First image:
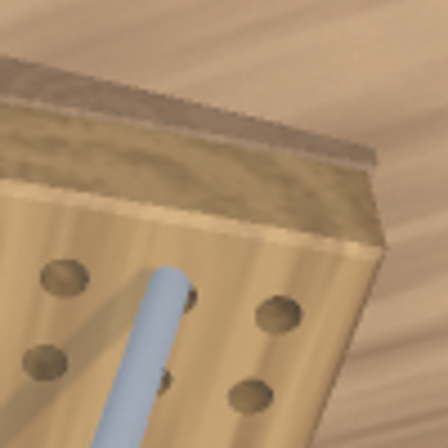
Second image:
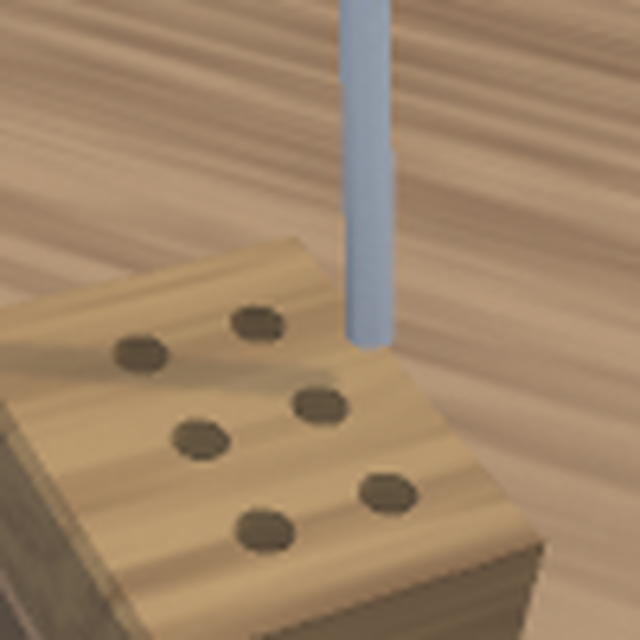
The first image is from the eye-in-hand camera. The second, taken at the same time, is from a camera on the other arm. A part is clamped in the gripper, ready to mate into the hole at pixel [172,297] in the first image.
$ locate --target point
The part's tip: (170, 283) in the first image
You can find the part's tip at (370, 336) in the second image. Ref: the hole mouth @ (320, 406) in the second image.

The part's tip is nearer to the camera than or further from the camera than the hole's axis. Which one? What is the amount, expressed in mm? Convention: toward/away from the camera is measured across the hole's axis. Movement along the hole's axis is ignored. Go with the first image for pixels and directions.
6 mm nearer

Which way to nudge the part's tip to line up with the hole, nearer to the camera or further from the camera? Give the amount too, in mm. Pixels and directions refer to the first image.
6 mm further
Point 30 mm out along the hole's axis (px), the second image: (361, 161)
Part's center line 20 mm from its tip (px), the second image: (367, 154)
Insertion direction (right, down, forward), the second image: [-0.11, 0.86, 0.50]
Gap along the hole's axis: 6 mm
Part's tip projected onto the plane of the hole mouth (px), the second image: (362, 379)
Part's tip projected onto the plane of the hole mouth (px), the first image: (168, 255)

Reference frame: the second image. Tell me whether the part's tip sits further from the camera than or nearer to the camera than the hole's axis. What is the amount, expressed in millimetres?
5 mm further
